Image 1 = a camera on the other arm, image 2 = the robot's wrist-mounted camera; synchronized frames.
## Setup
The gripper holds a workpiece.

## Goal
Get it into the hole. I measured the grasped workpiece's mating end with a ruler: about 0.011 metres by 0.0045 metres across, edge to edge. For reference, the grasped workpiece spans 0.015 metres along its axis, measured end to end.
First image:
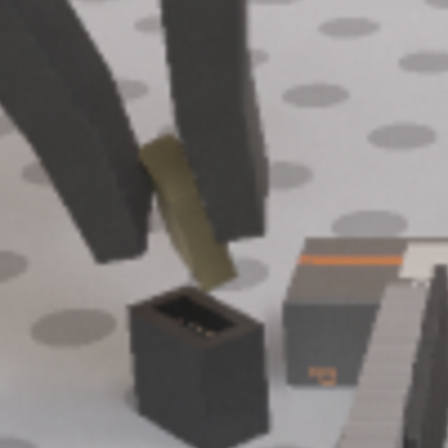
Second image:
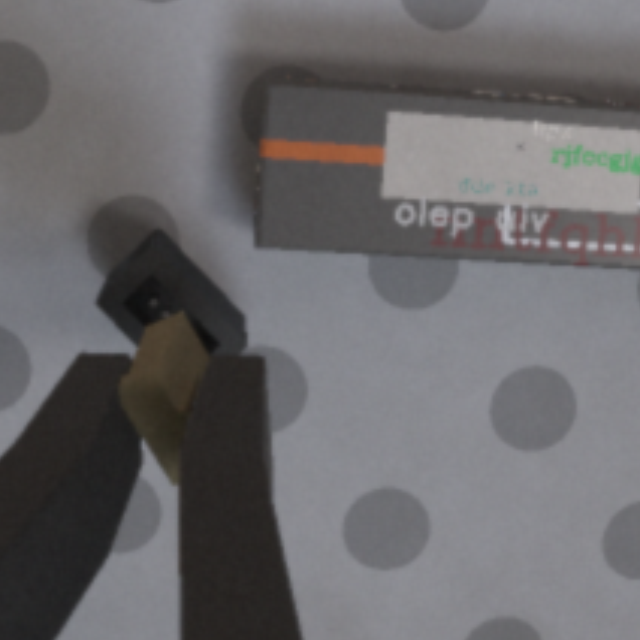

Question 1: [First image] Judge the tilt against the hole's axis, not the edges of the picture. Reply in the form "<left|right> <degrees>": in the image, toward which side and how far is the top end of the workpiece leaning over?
left 12
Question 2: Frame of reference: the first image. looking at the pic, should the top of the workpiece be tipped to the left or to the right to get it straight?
right
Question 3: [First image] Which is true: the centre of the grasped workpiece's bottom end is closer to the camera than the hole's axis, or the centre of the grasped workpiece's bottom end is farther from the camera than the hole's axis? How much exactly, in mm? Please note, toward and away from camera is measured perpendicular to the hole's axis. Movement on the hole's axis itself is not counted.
closer, 2.6 mm
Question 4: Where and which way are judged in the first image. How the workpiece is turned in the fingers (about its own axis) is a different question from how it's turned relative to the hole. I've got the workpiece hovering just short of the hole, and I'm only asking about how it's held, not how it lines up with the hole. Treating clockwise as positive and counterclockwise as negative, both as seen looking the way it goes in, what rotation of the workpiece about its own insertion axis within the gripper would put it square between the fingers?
25°
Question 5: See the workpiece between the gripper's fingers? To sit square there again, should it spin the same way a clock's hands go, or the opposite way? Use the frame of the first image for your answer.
It should spin the same way as a clock's hands, by 25°.
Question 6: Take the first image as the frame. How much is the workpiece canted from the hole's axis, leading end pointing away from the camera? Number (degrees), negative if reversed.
14
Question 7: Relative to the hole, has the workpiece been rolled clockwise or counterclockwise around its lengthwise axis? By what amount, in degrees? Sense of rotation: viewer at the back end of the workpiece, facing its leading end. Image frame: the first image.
clockwise, 17 degrees
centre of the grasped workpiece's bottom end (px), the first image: [205, 262]
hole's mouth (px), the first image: [194, 316]
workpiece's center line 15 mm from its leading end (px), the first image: [171, 166]
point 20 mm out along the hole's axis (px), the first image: [181, 166]
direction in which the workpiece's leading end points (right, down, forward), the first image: [0.15, 0.75, 0.64]
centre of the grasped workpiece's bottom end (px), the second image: [189, 358]
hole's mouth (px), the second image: [171, 323]
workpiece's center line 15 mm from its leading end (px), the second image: [163, 430]
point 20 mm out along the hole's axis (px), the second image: [164, 364]
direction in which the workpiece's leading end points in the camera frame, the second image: [0.00, -0.42, 0.91]
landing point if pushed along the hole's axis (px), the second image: [191, 342]
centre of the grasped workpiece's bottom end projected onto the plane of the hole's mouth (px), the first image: [210, 324]
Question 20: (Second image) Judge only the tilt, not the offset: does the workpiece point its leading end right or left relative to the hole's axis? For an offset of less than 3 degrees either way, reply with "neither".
right
